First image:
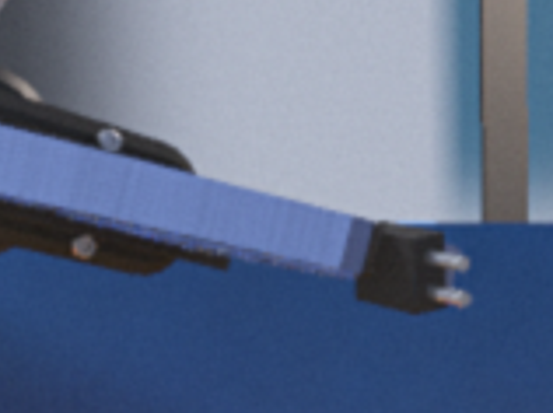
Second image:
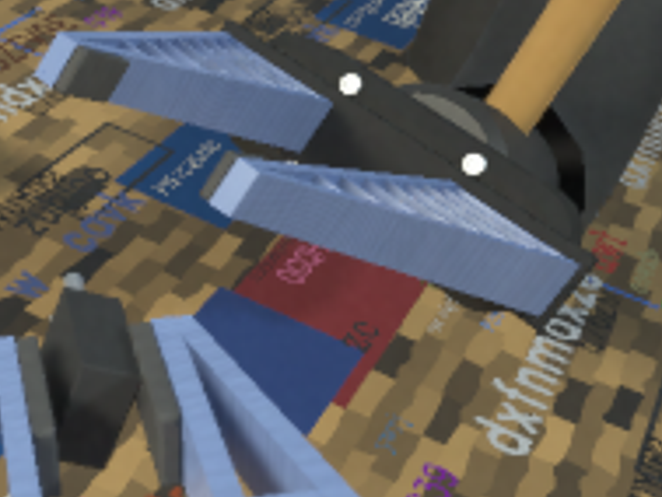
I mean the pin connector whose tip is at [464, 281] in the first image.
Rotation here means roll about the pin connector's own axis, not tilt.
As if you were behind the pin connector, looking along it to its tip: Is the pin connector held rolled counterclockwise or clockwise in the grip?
clockwise
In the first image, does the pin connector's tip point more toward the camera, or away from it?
toward
